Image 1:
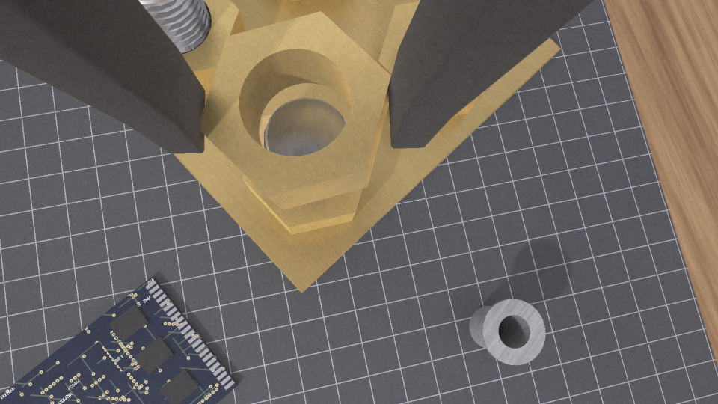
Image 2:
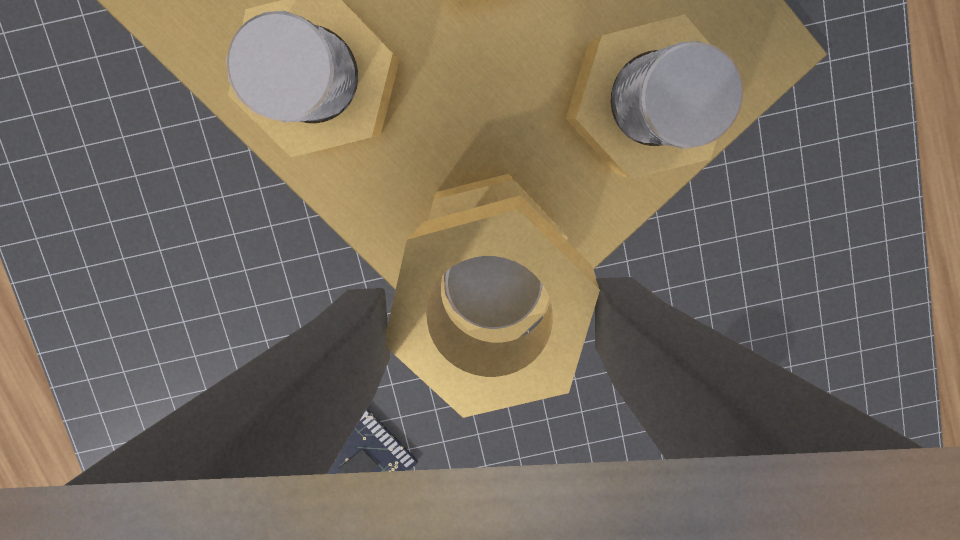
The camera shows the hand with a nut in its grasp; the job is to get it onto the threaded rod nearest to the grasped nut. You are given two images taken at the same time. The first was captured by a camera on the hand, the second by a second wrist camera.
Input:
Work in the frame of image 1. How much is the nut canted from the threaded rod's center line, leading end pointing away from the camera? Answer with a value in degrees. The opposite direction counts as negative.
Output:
+1
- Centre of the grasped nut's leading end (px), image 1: (306, 128)
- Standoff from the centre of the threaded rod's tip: 0.007 m
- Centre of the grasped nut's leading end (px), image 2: (495, 290)
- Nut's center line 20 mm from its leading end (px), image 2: (489, 317)

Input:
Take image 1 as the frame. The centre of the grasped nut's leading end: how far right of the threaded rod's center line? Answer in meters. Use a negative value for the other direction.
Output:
0.000
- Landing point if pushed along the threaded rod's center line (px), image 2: (494, 282)
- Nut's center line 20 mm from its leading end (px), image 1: (295, 102)
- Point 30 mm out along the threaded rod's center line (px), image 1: (303, 95)
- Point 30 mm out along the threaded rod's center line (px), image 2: (500, 319)
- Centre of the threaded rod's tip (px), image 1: (307, 136)
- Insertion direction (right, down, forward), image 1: [-0.09, 0.18, 0.98]
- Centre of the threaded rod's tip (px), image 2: (494, 282)
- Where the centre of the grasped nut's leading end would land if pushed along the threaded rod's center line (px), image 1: (307, 136)

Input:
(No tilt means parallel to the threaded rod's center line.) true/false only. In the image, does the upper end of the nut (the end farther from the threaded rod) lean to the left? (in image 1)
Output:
true
